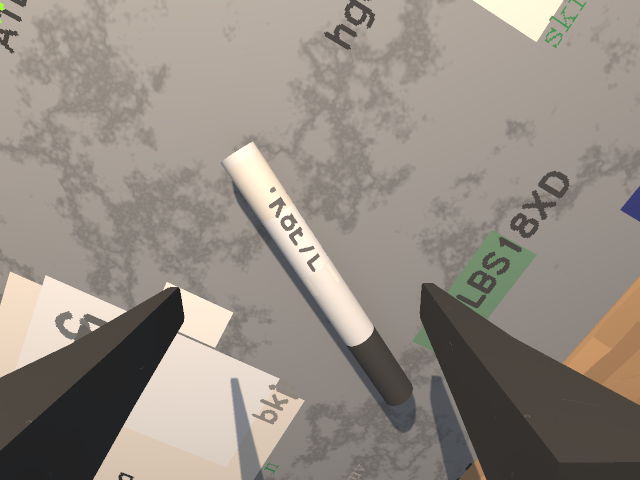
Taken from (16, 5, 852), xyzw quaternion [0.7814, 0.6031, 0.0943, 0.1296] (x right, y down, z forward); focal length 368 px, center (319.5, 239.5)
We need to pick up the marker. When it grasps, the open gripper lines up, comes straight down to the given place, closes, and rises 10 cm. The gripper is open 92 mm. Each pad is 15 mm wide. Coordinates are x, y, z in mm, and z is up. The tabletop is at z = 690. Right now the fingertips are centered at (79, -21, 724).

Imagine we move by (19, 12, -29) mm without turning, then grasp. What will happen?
It's held firmly, and lifts cleanly.

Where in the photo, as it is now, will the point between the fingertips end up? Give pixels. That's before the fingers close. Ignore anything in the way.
(340, 301)

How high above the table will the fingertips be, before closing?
6 mm

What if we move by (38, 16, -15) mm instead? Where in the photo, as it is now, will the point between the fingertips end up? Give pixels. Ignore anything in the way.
(359, 349)

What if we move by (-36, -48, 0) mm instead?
(149, 244)
